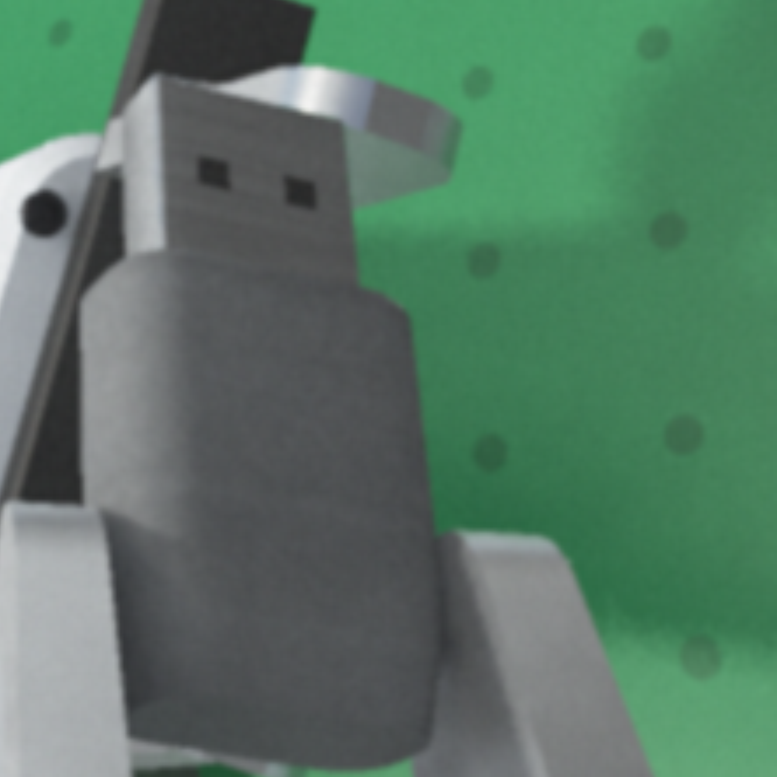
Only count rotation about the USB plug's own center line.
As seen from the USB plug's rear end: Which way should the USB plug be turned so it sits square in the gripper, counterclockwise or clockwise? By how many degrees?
Counterclockwise, 17.1°
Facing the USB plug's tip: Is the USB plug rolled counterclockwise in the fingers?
Yes
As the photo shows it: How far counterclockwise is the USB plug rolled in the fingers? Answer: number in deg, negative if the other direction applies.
-17.1
